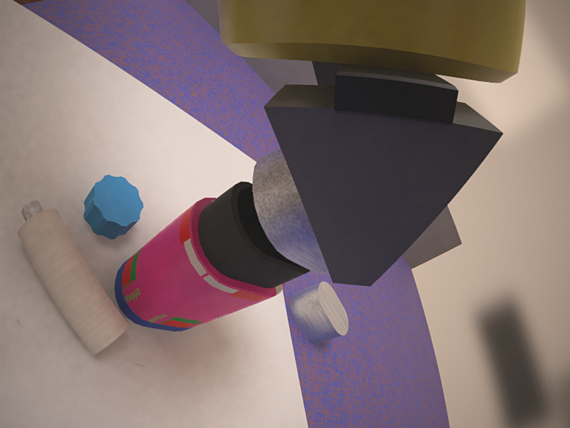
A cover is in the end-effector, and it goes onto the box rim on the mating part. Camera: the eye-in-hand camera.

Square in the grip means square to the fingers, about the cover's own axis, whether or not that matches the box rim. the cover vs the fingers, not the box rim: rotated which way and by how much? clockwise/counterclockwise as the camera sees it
counterclockwise, 26.8°
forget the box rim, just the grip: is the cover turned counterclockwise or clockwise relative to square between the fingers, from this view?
counterclockwise
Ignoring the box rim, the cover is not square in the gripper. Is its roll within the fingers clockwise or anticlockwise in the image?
Anticlockwise
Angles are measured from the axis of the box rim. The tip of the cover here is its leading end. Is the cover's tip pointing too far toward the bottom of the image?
No
